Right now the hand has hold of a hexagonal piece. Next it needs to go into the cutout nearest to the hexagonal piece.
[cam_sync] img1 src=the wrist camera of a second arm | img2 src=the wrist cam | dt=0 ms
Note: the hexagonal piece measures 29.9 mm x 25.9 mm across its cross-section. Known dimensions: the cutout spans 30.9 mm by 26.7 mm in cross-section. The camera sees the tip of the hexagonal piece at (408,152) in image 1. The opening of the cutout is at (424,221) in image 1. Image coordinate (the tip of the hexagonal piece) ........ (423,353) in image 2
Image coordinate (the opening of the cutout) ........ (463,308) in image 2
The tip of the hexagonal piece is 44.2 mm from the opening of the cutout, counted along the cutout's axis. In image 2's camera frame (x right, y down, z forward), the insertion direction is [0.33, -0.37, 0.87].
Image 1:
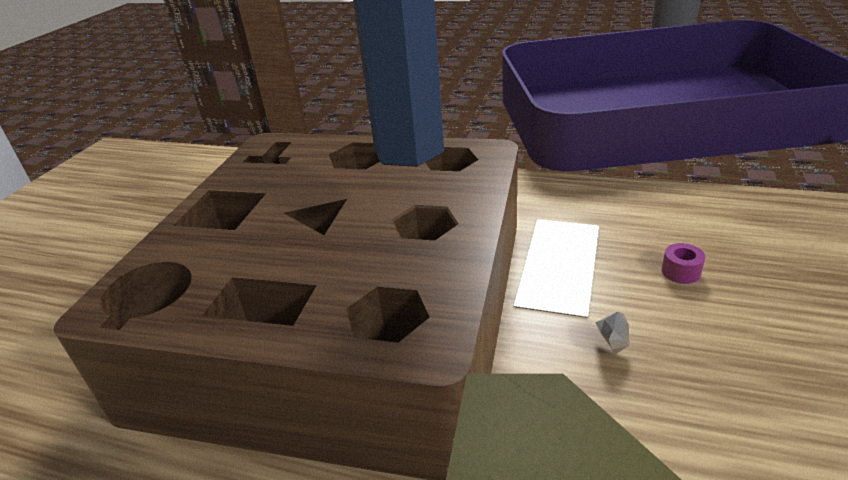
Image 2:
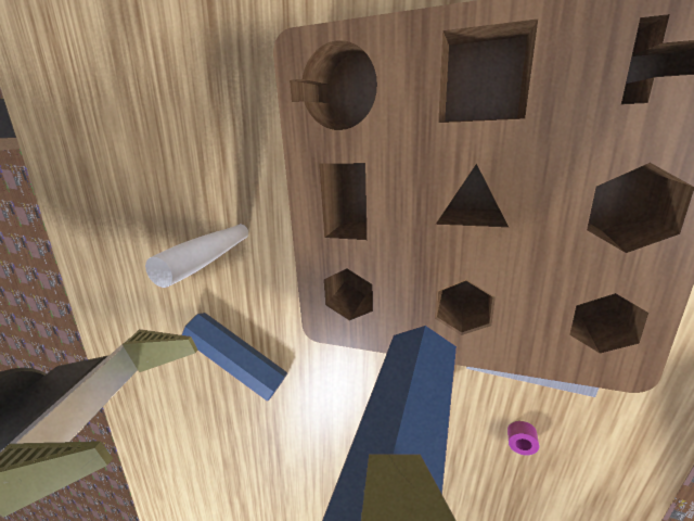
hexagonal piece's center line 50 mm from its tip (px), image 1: (395,25)
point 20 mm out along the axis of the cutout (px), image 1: (420,185)
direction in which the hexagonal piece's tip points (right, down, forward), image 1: [0.08, 0.81, 0.58]
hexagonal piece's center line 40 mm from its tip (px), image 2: (406,424)
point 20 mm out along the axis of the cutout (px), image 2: (462,328)
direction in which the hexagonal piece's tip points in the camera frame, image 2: [0.33, -0.37, 0.87]
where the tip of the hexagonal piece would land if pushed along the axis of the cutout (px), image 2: (434,305)
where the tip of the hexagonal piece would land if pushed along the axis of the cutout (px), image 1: (418,240)
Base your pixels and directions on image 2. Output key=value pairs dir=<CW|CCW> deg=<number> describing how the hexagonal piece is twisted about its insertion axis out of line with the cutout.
dir=CW deg=2.3
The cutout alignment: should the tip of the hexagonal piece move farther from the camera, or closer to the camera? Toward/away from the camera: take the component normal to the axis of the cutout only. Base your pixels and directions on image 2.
closer
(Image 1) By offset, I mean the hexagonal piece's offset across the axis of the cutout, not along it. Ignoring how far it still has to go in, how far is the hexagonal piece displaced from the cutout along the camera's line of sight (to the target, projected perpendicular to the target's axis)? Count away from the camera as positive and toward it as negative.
-14.5 mm
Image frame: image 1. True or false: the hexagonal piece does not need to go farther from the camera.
False
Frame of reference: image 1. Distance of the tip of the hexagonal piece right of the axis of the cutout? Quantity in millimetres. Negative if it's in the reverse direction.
-3.7
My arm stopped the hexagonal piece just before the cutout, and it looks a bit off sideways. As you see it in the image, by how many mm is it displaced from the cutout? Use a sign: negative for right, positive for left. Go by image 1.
+3.7 mm
